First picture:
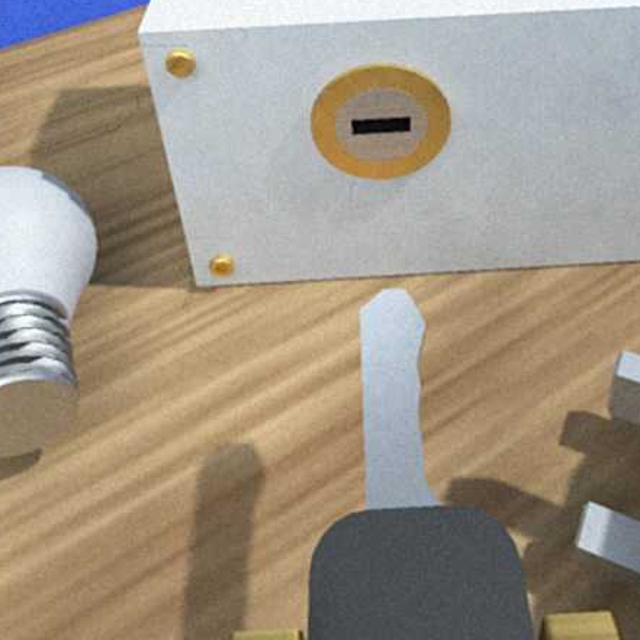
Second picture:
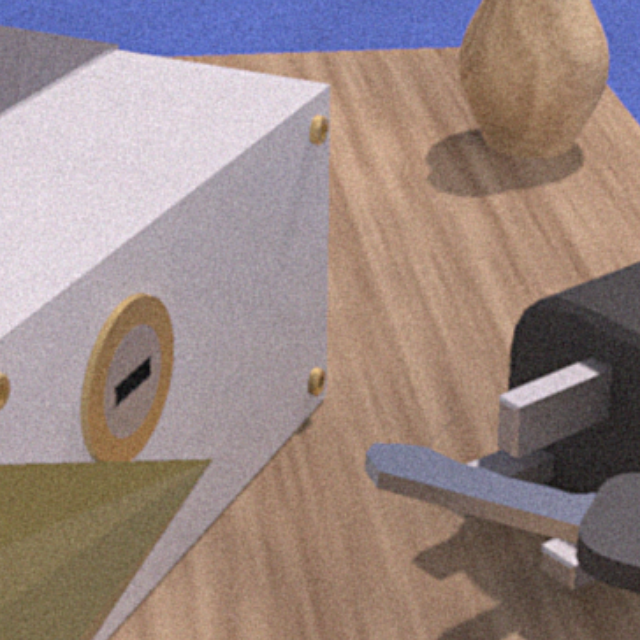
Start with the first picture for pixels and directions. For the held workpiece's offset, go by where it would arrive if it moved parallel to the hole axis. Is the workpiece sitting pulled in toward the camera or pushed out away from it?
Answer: Pushed out away from the camera, 3.1 mm.
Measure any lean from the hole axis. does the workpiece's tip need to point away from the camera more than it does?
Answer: yes
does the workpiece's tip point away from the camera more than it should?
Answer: no
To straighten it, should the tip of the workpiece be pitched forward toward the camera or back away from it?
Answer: The tip should be pitched back away from the camera.
